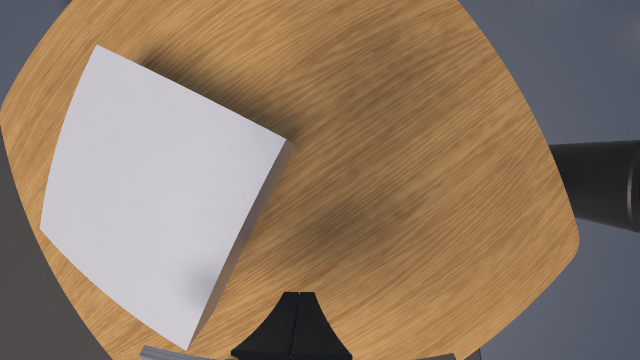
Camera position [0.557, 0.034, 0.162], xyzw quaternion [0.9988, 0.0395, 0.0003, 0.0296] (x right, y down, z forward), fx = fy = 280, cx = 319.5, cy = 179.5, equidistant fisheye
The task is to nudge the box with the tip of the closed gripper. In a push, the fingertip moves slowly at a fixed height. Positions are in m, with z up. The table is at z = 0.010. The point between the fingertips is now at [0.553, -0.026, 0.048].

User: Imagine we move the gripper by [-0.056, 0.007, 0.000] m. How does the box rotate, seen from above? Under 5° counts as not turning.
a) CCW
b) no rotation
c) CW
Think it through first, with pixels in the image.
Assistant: The push goes from [299, 297] to [183, 266].
In the image, it goes mostly left.
The center of mass is at [145, 191]. Projected to the push's height, it's at [127, 194].
The push's line passes below the center of mass.
Pushing left, below the center of mass, turns it clockwise.
Answer: c

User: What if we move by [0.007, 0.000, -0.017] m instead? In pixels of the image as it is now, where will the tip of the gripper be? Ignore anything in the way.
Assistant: [316, 283]

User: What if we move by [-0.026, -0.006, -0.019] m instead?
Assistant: [252, 285]
